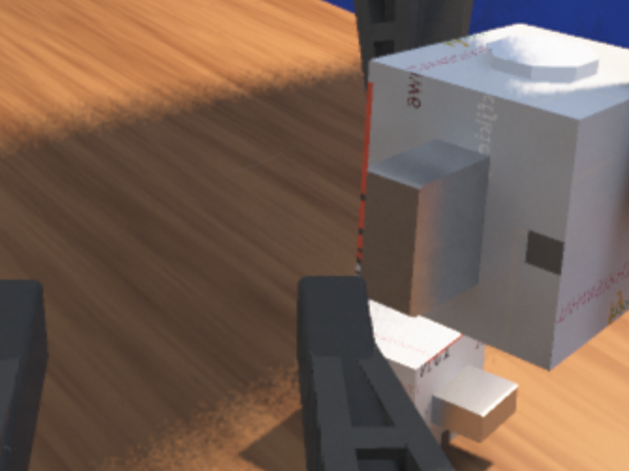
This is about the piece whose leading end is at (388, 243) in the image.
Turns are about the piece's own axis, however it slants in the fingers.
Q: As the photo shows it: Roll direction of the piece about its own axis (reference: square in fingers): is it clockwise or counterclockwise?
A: clockwise

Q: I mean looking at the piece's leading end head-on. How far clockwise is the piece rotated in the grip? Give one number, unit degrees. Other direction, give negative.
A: 17
